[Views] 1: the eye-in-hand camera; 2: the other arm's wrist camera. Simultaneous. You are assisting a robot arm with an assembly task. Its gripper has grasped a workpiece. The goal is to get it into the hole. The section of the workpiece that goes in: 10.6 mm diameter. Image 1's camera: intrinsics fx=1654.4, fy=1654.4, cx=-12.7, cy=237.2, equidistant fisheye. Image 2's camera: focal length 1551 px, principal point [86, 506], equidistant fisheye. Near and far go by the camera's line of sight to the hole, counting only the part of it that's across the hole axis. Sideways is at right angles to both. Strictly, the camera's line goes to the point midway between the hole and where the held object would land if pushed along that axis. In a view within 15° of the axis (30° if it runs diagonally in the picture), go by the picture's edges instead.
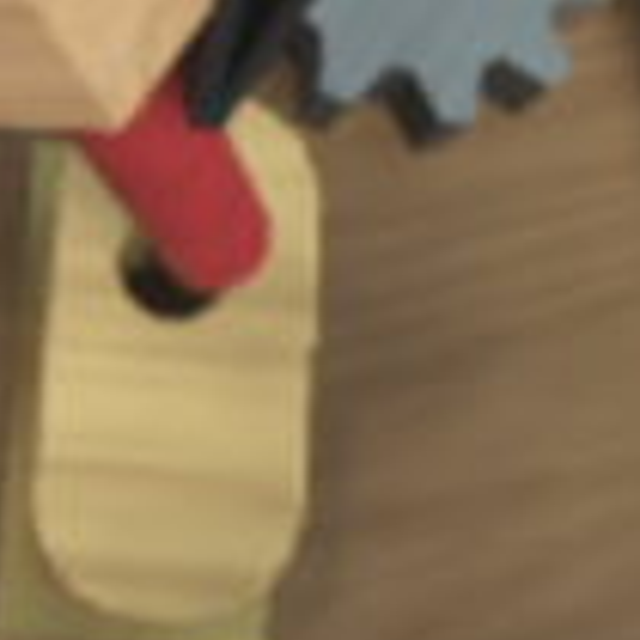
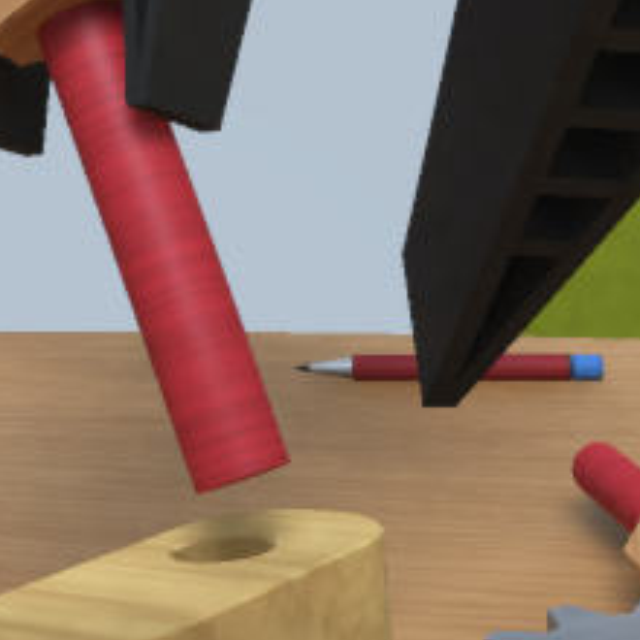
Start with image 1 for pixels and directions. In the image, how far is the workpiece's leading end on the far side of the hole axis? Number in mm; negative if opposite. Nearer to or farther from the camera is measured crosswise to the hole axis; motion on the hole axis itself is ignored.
2.2

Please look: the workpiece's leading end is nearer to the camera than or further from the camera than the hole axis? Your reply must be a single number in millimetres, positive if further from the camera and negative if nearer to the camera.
2.2

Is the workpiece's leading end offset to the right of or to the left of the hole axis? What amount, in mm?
right, 2.2 mm

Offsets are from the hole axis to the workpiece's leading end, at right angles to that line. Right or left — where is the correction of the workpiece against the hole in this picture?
Left

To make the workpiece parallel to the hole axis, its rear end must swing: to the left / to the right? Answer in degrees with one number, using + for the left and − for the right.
-18
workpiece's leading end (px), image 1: [215, 235]
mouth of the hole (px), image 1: [173, 263]
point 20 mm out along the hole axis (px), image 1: [201, 208]
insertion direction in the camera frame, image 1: [-0.01, 0.24, 0.97]
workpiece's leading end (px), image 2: [243, 478]
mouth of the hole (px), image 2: [222, 548]
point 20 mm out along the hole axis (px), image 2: [204, 364]
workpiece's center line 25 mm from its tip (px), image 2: [166, 258]
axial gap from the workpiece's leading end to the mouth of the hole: 7.6 mm
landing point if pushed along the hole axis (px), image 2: [250, 547]
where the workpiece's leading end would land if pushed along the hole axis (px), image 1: [204, 254]

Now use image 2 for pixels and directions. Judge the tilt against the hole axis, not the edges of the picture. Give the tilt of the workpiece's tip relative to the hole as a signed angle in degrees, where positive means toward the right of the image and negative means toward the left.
+13°

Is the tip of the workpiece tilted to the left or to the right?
The tip is tilted to the right.
